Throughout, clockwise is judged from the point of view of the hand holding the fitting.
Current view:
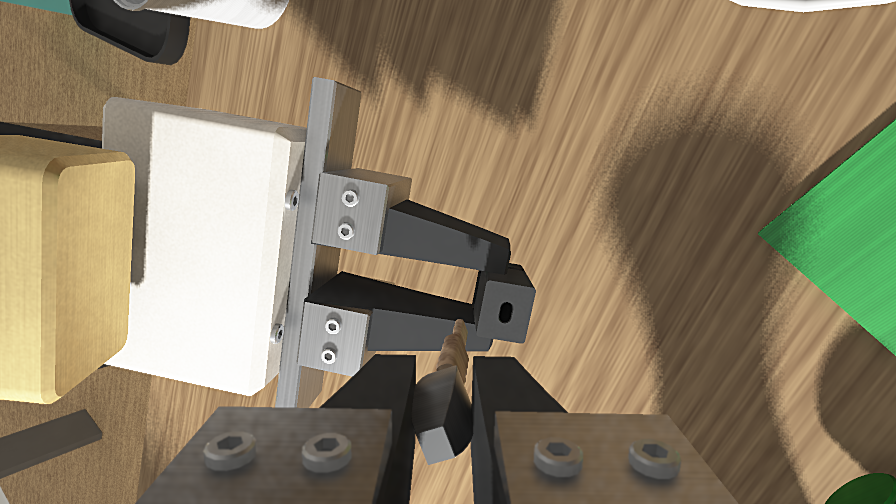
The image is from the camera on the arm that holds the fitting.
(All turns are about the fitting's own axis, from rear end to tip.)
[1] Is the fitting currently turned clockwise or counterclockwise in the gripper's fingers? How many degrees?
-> 21 deg counterclockwise
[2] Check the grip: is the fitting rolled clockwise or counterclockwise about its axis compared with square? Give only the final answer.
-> counterclockwise
